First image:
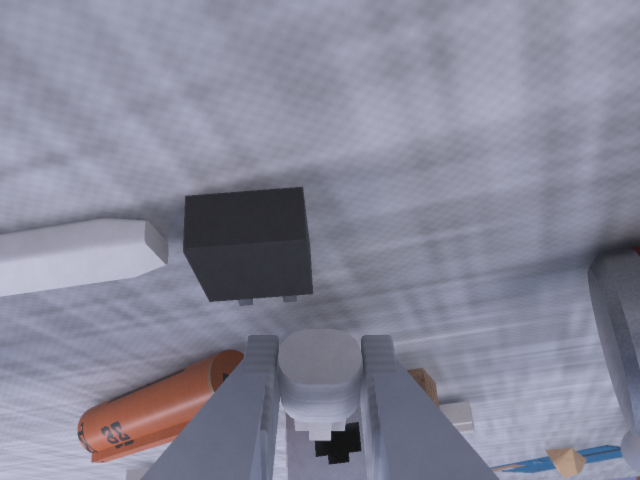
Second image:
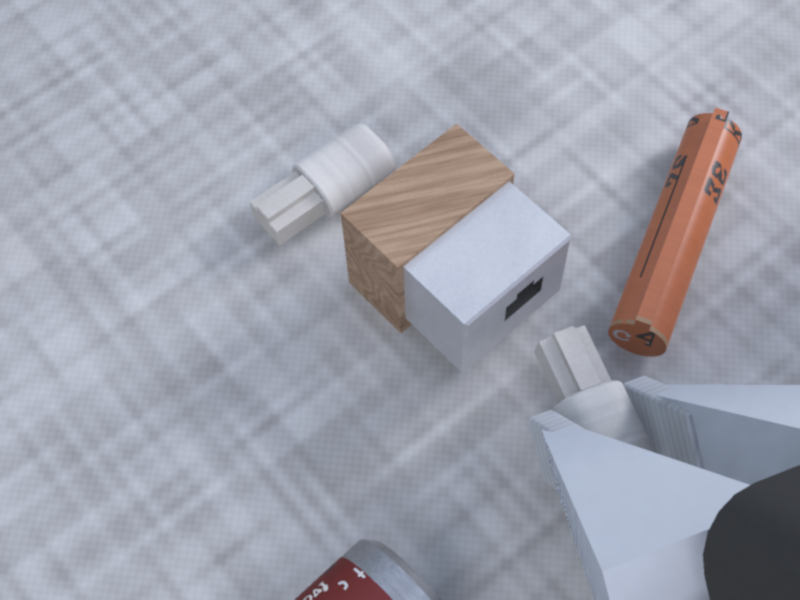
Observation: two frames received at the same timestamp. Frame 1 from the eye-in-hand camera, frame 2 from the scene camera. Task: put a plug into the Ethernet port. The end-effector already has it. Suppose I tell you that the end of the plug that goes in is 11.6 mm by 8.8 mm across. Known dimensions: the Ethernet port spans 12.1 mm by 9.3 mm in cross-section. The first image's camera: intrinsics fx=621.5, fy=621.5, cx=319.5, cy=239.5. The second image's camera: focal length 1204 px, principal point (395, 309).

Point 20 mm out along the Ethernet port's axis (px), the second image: (586, 356)
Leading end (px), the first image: (320, 417)
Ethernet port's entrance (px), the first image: (337, 439)
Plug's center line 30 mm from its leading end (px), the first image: (320, 369)
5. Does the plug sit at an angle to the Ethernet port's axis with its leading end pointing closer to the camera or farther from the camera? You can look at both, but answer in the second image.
Farther
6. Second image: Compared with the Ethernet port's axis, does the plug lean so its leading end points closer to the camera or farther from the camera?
Farther
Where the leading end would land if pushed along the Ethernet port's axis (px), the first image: (335, 425)
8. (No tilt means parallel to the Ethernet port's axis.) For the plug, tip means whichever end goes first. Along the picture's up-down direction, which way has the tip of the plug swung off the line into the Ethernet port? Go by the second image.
Upward
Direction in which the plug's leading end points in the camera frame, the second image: [-0.37, -0.86, 0.34]
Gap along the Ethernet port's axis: 11.6 mm
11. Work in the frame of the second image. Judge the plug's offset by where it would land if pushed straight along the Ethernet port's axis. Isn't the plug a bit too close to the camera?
No
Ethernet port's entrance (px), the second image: (523, 298)
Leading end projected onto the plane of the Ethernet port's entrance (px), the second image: (523, 305)
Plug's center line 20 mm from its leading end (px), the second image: (595, 415)
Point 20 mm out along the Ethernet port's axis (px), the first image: (308, 426)
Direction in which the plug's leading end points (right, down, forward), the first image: [0.00, 0.55, 0.83]
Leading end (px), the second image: (558, 337)
